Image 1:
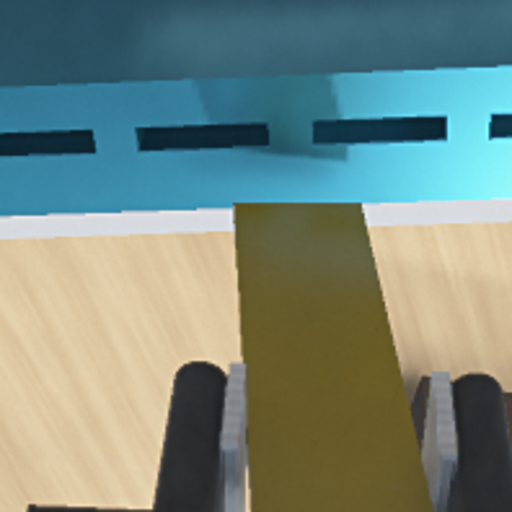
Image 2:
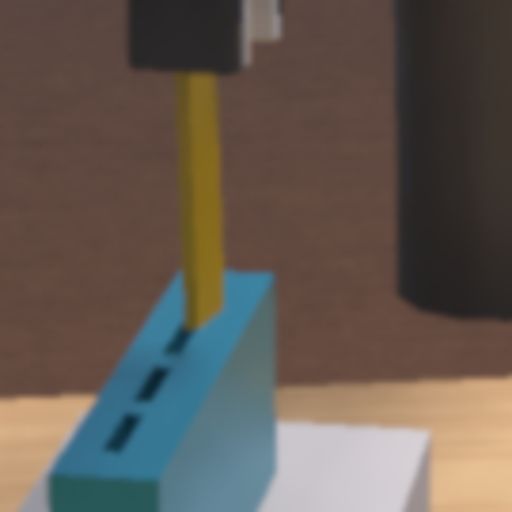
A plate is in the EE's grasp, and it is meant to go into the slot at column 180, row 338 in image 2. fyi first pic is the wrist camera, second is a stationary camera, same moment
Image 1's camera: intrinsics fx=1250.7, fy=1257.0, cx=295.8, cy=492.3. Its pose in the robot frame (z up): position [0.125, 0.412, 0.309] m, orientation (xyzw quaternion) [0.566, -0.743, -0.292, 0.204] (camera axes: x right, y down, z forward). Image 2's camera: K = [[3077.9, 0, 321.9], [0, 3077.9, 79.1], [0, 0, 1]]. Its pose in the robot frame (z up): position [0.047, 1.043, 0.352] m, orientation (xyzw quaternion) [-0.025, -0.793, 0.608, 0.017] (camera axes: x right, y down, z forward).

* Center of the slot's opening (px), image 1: [379, 130]
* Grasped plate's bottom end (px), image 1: [297, 210]
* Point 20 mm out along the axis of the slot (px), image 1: [382, 195]
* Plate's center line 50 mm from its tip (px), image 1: [324, 400]
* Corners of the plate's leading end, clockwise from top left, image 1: [233, 202], [361, 202], [360, 219], [233, 219]
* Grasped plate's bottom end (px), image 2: [204, 319]
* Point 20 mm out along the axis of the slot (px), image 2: [178, 248]
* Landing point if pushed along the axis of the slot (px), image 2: [205, 361]
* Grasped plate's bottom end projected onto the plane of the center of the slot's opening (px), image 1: [298, 182]
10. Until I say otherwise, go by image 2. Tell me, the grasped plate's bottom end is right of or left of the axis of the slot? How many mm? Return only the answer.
Right, 5.2 mm
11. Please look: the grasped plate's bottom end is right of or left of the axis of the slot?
Right
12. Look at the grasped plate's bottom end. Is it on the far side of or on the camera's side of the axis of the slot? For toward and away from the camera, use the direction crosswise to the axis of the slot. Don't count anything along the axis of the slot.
Camera's side
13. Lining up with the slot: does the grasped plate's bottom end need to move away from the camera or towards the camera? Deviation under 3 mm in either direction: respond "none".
Away
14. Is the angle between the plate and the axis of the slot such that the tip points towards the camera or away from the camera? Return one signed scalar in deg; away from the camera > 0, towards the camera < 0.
-6
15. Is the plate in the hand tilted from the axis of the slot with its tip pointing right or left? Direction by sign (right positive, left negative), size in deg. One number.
1
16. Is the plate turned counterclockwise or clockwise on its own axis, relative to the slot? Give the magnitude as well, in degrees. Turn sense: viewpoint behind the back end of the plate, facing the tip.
Clockwise, 5 deg
